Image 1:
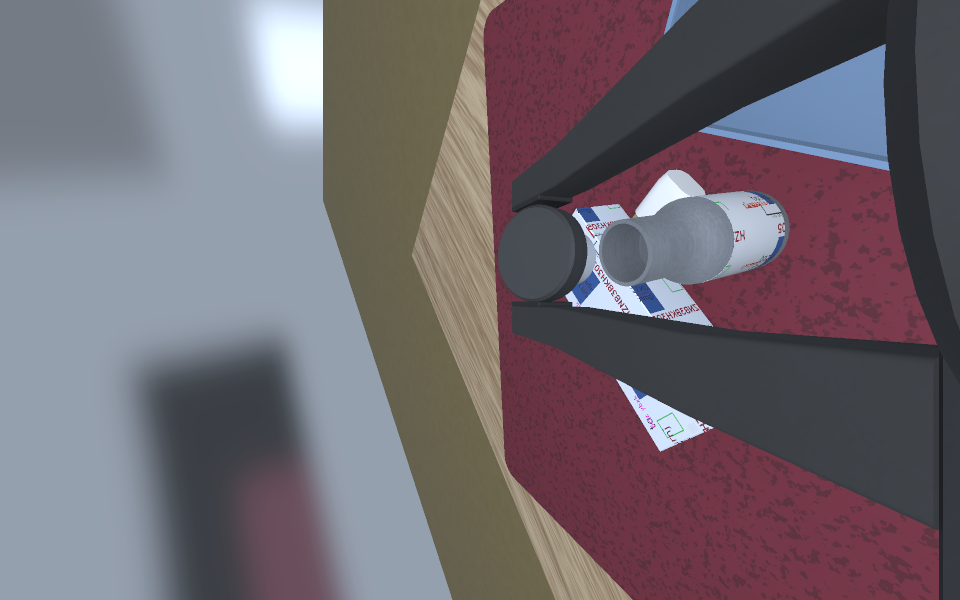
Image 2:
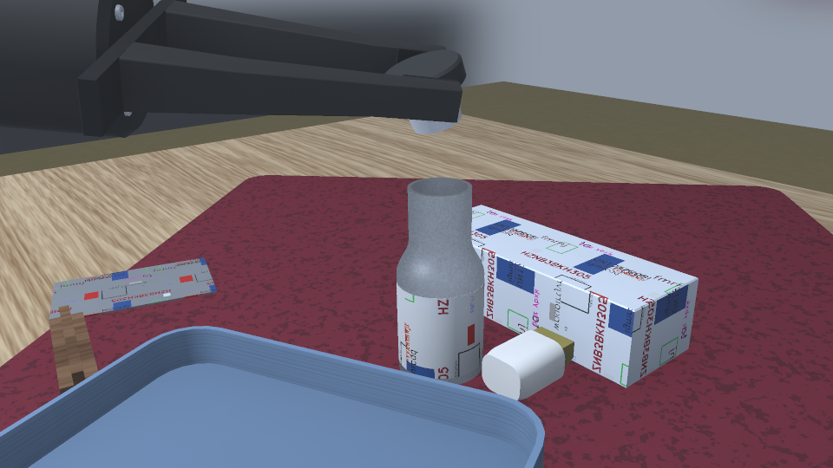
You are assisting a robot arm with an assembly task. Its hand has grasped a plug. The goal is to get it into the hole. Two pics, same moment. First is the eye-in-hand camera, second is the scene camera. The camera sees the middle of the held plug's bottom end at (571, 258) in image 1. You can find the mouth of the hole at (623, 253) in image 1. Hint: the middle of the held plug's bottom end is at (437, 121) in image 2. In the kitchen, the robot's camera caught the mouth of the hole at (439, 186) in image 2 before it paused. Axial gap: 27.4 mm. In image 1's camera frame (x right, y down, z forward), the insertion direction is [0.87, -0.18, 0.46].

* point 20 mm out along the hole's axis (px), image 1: (585, 260)
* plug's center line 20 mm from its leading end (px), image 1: (538, 254)
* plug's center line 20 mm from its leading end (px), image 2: (423, 75)
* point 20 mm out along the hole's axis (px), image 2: (439, 139)
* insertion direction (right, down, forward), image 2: [0.02, 0.93, 0.36]
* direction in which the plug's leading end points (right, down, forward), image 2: [0.29, 0.80, 0.52]
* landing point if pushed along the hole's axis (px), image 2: (437, 187)
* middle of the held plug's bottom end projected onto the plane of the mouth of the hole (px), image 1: (624, 248)
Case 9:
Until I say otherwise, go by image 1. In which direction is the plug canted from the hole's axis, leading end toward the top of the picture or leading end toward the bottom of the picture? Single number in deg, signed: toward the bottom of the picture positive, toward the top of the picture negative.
10
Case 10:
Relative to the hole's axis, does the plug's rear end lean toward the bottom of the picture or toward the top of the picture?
up
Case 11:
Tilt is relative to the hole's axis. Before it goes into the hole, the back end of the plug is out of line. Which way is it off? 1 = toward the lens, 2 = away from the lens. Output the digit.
1
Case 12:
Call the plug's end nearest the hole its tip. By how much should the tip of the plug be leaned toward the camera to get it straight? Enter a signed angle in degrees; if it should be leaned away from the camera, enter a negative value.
17°
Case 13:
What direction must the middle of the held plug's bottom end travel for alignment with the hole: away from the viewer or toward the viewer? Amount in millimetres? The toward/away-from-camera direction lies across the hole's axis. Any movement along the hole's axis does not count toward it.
away, 1.0 mm
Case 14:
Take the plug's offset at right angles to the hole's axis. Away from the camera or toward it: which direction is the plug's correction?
Away from the camera.
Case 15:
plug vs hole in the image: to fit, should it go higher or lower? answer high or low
low
